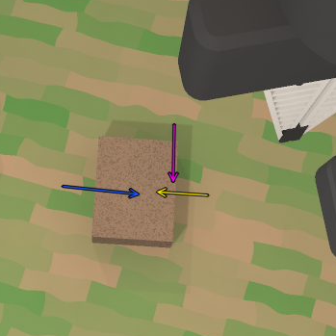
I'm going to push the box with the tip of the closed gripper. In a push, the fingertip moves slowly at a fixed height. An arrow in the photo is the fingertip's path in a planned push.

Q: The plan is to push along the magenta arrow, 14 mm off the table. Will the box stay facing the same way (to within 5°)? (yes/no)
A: no
